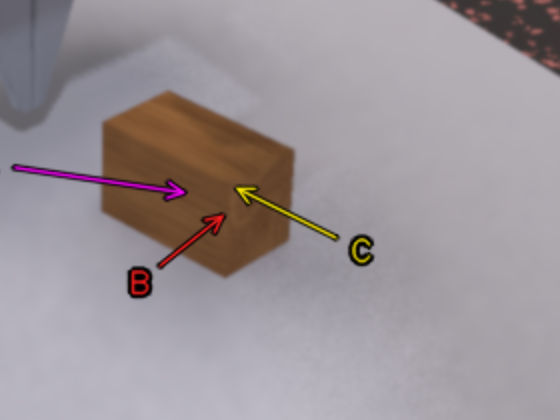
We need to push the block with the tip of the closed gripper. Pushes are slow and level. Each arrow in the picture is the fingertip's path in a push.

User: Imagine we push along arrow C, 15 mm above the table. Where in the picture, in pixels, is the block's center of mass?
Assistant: [195, 181]

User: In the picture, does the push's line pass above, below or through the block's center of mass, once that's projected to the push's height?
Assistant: Through it

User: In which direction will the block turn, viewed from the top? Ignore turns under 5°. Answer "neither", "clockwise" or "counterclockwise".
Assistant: neither
